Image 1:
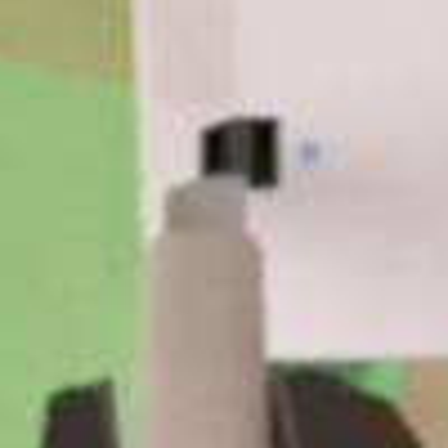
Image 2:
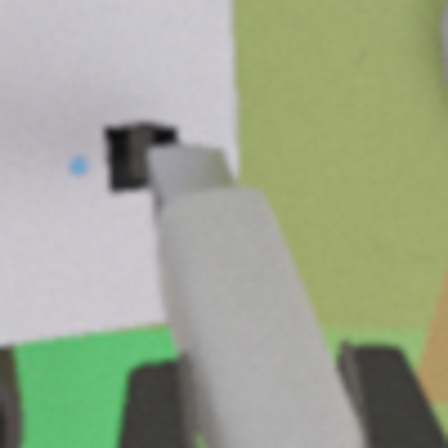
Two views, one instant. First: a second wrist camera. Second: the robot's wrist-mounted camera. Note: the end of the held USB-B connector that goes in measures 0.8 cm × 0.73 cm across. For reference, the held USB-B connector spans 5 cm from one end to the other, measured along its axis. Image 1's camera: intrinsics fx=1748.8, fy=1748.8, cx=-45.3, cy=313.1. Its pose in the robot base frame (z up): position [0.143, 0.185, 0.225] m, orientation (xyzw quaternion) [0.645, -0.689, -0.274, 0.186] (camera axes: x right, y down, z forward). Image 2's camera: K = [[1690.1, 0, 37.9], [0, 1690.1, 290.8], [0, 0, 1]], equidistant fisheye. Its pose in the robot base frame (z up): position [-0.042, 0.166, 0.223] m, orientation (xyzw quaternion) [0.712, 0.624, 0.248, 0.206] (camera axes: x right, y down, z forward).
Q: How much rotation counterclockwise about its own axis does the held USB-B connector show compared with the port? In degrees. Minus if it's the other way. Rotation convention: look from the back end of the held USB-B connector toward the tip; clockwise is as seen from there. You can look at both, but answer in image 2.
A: 0
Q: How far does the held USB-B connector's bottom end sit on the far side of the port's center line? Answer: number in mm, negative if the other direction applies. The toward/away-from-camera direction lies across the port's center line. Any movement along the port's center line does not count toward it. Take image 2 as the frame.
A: -1
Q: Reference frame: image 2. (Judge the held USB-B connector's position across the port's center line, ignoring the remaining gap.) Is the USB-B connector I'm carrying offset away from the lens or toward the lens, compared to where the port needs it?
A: It's offset toward the lens.
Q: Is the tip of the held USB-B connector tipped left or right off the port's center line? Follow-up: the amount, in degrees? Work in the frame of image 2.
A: 1° left
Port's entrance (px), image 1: [238, 154]
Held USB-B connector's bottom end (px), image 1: [205, 212]
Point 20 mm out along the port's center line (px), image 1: [245, 280]
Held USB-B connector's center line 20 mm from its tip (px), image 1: [202, 348]
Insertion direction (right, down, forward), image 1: [0.10, -0.62, 0.78]
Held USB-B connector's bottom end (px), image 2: [187, 177]
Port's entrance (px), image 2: [143, 156]
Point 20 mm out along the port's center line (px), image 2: [176, 276]
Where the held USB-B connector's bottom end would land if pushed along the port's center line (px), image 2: [175, 138]
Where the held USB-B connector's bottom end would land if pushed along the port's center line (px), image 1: [204, 170]
